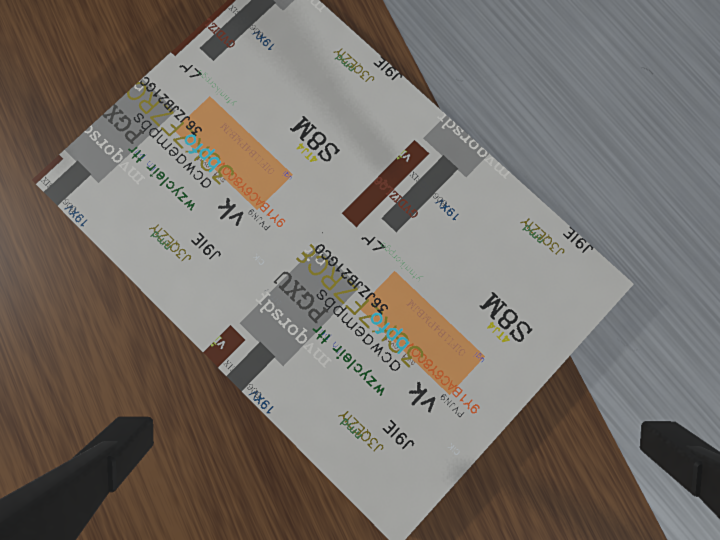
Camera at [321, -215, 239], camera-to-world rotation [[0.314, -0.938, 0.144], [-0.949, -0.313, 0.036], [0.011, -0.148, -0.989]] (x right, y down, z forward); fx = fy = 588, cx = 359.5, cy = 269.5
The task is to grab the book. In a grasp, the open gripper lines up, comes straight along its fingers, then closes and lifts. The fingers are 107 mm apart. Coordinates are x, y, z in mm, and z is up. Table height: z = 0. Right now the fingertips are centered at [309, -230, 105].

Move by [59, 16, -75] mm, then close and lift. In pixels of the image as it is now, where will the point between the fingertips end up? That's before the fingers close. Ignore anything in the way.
[390, 233]

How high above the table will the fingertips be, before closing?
30 mm

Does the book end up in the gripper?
No

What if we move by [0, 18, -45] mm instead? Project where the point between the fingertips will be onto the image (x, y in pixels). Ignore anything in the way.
[328, 394]

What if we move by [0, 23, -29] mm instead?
[307, 392]
